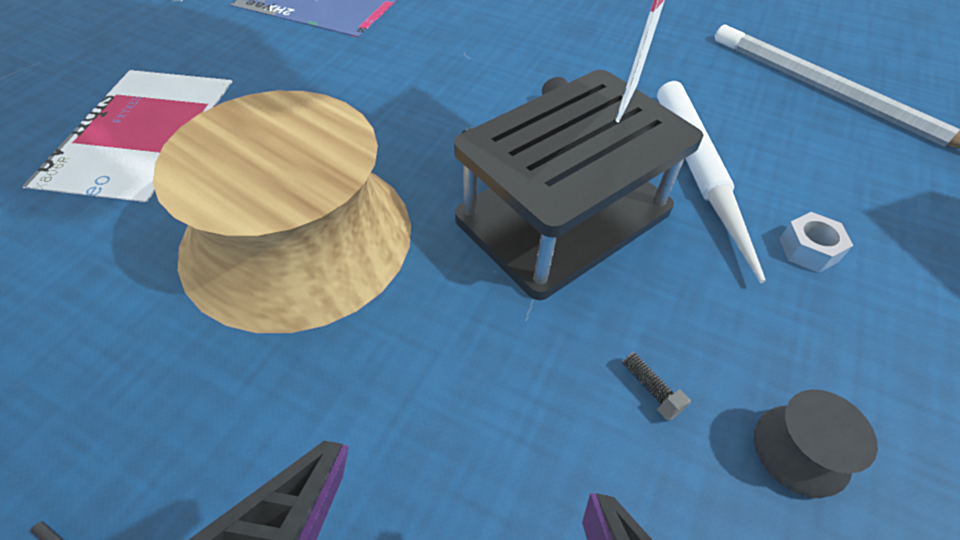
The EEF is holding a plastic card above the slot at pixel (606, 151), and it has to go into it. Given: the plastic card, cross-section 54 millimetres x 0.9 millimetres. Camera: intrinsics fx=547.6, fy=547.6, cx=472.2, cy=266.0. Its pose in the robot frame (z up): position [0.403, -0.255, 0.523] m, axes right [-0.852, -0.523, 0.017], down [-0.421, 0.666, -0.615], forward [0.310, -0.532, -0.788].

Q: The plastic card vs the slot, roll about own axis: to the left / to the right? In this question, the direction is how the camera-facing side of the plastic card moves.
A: right
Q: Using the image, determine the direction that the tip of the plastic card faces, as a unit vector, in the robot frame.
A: [-0.04, 0.36, -0.93]
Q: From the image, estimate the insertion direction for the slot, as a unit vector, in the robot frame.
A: [0.00, 0.00, -1.00]
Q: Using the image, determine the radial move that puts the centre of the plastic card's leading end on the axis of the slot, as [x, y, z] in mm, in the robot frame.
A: [1.3, 4.2, 0.0]
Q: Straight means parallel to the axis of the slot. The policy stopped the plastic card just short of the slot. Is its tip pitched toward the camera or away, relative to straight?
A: Its tip is pitched toward the camera.
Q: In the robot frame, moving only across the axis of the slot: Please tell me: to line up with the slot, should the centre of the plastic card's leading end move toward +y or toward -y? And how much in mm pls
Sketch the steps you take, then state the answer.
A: Move to the right ≈ -2.3 mm, along [-0.97, -0.22, 0.00]
Move away from the viewer ≈ -3.8 mm, along [0.22, -0.97, 0.00]
y: -2.3 × -0.22 + -3.8 × -0.97 = 4.2 mm
Final answer: +y, 4.2 mm
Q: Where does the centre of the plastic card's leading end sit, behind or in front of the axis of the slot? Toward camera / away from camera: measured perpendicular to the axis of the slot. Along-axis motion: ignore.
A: behind
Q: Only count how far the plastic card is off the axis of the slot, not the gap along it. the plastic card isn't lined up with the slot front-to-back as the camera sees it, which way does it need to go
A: forward, toward the camera
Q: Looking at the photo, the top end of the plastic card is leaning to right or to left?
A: right
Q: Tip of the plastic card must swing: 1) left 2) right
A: 2
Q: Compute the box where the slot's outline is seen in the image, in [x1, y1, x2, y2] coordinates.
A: [543, 119, 662, 187]
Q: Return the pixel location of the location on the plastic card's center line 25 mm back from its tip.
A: (654, 18)
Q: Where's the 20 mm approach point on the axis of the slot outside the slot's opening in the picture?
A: (619, 101)
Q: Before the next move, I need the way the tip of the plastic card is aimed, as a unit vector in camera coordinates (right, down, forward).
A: [-0.17, 0.83, 0.53]
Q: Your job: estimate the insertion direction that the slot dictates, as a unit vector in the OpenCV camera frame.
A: [-0.02, 0.62, 0.79]
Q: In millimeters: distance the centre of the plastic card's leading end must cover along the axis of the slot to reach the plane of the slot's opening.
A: 17.8 mm
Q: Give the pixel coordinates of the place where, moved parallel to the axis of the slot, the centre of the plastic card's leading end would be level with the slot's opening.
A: (614, 145)
